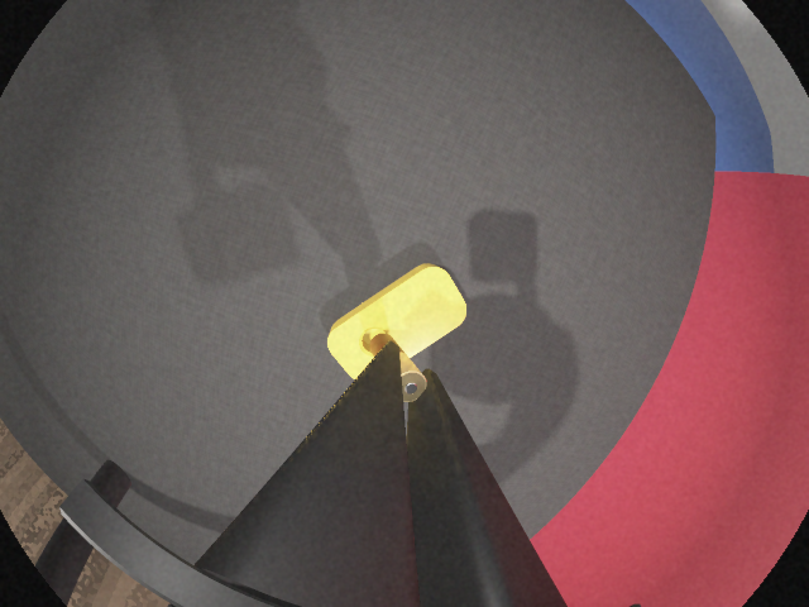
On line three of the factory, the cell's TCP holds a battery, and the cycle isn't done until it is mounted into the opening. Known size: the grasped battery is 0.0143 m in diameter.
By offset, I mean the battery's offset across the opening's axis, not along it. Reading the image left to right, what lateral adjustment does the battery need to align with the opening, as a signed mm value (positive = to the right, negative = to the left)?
-4 mm
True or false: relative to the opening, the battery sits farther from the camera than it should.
False
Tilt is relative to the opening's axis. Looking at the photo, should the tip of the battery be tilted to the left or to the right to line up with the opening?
To the right.
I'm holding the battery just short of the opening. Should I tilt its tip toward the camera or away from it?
Toward the camera.
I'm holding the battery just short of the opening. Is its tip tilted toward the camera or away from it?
Away from the camera.
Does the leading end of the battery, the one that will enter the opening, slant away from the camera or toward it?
away
